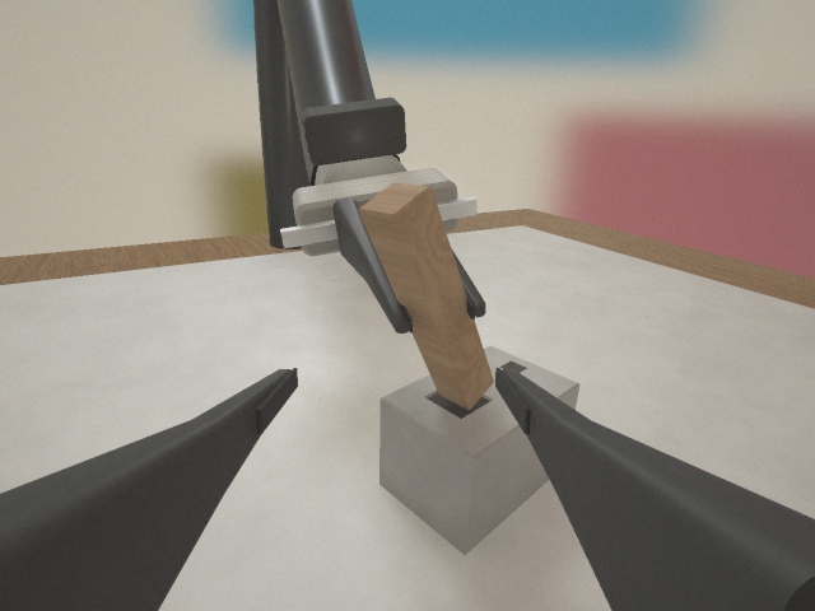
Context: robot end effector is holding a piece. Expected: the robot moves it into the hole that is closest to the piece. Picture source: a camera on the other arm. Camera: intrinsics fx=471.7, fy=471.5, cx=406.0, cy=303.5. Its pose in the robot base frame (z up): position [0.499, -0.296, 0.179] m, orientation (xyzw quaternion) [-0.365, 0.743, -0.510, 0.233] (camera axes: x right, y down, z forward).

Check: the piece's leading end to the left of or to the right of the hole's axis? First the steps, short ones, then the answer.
Leading end at [466, 389], hole at [458, 398]
Gap along the axis ≈ 5.4 mm
Pushed straight in, it lands at [465, 398]
Its miss has a component of 7.1 px to the right
Scale that way ≈ 2.09 px/mm
Offset = 7.1 / 2.09 = 3.4 mm
Answer: Right
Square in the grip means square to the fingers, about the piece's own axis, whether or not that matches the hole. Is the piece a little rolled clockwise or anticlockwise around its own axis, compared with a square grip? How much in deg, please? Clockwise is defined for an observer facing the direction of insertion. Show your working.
Across its leading end, its midline runs from [455, 402] to [477, 376]
Square in the fingers, that would run from [449, 396] to [483, 381]
So it's rolled about 31° anticlockwise
Answer: 31° anticlockwise
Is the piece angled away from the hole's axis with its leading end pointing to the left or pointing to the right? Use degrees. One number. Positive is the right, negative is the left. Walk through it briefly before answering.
Leading end at [466, 389]
50 mm back along its center line: [437, 312]
If it were straight, that would be at [474, 290]
The difference has a component of 34.7 px to the left
At about 2.35 px/mm, that's 34.7 / 2.35 = 14.8 mm
Its tail end leans asin(14.8 / 50) = 17° that way, so its leading end points to the right
Answer: 17
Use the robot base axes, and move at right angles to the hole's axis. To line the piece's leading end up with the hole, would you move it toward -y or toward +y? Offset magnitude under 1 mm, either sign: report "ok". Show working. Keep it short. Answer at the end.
Move to the right ≈ -3.4 mm, along [-0.74, -0.68, 0.00]
Move further from the camera ≈ -0.2 mm, along [0.68, -0.74, 0.00]
y: -3.4 × -0.68 + -0.2 × -0.74 = 2.5 mm
Answer: +y
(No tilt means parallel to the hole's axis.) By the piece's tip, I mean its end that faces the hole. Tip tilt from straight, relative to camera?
20° away from the camera.
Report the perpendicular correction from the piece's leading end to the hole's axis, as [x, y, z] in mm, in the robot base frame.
[2.4, 2.5, 0.0]
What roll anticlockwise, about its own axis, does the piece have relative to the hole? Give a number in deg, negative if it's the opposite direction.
0
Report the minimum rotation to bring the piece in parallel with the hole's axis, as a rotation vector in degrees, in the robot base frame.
[26, 0, 0]
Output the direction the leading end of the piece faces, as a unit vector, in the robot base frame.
[0.00, -0.44, -0.90]
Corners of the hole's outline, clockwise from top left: [426, 397], [456, 381], [490, 399], [461, 417]
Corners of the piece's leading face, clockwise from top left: [463, 369], [492, 383], [469, 410], [441, 394]
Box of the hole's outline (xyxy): [426, 381, 490, 417]
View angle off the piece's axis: 42°
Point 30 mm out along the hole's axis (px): [463, 342]
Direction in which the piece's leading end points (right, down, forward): [0.32, 0.74, 0.59]
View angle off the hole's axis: 57°
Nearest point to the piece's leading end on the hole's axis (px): [459, 388]
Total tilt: 26°
